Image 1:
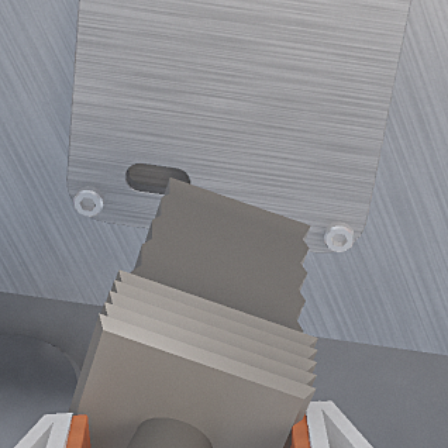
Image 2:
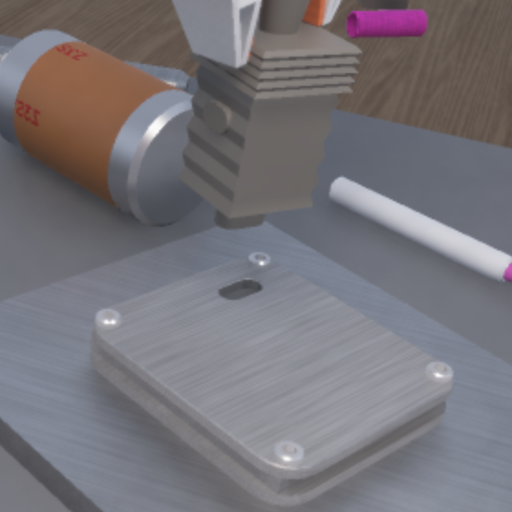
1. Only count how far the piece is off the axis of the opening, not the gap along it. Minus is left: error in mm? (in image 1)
15.2 mm

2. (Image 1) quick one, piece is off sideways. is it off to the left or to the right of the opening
to the right

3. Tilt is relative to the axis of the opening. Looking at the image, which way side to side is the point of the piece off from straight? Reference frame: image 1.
Right

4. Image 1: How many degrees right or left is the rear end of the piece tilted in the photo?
3° left.

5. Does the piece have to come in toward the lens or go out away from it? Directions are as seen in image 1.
out

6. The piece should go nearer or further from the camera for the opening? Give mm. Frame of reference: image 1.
Further, 11.2 mm.

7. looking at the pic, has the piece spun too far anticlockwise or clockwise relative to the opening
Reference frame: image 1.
clockwise
